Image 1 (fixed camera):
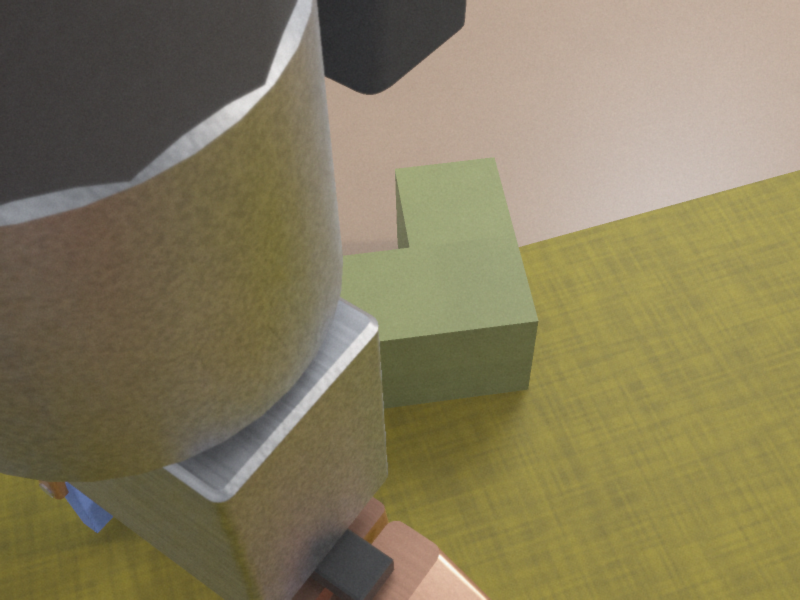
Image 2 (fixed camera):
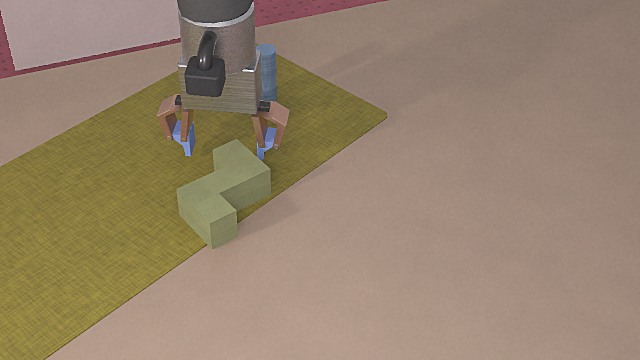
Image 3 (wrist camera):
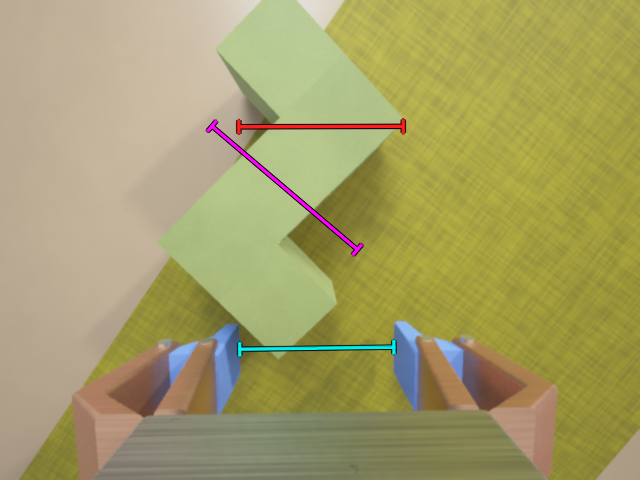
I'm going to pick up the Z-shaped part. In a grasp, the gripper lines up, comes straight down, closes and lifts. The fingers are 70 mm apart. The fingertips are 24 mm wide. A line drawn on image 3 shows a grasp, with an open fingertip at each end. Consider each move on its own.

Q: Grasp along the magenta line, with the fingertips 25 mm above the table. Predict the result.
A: It's held firmly, and lifts cleanly.

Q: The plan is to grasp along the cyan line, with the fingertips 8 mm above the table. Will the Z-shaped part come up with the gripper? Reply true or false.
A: false
